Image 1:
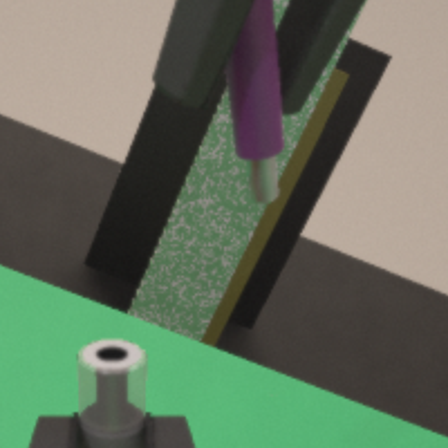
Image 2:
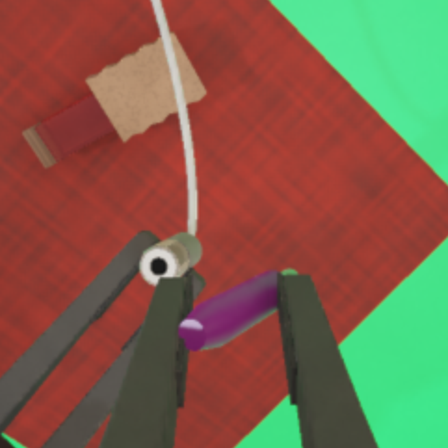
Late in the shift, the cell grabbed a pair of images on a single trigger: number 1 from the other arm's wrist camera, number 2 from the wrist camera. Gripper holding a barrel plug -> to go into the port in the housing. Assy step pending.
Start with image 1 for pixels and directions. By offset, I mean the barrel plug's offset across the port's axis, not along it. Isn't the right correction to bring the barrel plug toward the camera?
Yes
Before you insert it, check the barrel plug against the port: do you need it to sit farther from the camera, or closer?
Closer
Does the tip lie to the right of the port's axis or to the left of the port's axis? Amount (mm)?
26.6 mm right
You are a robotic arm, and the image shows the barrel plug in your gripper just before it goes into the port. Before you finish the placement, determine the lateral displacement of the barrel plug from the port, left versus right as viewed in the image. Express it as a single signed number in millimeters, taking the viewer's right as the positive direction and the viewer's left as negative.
+26.6 mm
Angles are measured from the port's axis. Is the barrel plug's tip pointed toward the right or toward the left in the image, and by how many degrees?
Toward the right, 10.7°
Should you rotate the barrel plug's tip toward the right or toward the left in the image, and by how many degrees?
Toward the left, 10.7°
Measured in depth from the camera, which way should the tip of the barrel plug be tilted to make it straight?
Toward the camera
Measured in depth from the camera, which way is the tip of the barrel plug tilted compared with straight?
Away from the camera
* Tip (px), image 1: (264,199)
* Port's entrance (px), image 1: (112,354)
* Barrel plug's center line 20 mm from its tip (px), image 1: (255,103)
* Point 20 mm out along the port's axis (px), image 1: (112,247)
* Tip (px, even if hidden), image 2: (291,279)
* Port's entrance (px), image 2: (158,266)
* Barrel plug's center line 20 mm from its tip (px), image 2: (257,298)
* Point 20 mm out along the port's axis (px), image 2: (135,281)
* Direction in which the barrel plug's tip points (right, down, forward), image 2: [0.46, -0.08, 0.89]
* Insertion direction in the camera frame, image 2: [0.17, -0.06, 0.98]
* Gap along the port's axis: 19.5 mm
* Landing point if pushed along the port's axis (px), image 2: (297,264)
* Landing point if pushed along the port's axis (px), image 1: (256,289)
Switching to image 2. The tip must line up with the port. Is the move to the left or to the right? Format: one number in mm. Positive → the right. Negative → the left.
-40.6
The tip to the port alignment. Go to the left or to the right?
Left
